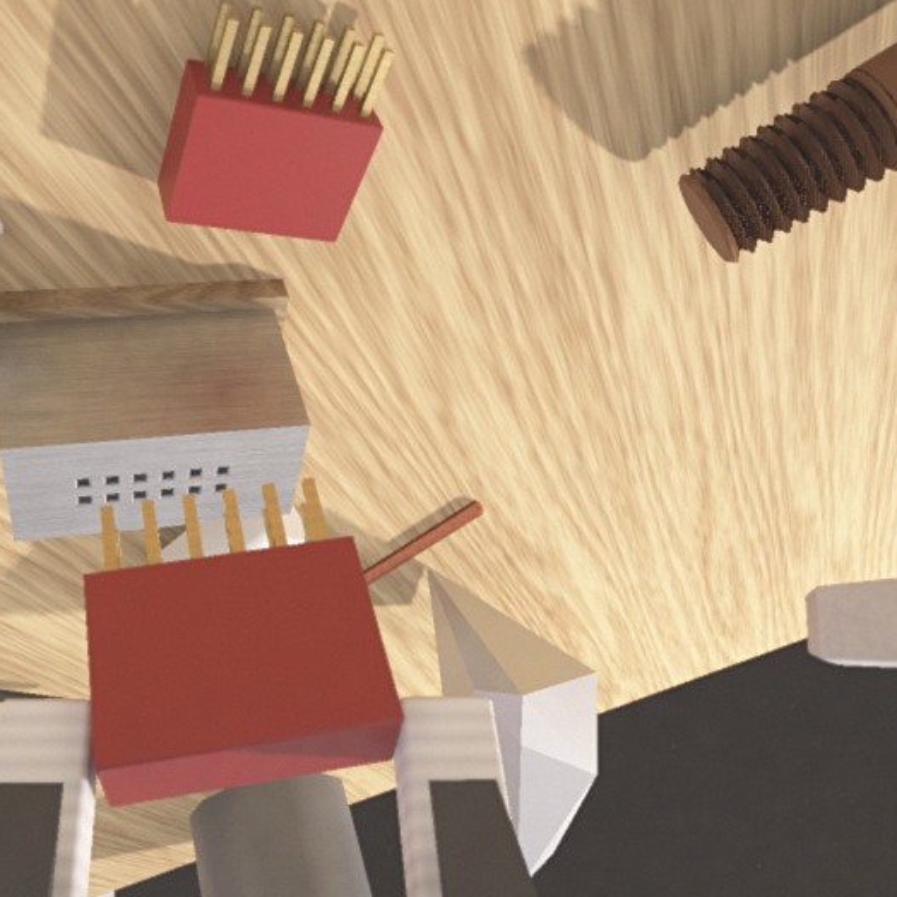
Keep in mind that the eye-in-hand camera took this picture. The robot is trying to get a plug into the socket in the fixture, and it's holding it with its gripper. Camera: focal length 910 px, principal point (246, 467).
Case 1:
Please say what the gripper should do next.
Roll the plug 7 degrees clockwise, as seen from its rear end. Move the plug 7.6 mm left and 38.2 mm farther from the camera. Then guide it straight in.
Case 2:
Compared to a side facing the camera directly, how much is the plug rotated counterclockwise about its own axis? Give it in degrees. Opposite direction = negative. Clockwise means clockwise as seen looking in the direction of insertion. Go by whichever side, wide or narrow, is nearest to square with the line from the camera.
-3
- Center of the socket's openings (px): (153, 486)
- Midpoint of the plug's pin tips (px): (209, 507)
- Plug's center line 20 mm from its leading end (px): (232, 646)
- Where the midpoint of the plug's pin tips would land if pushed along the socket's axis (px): (171, 325)
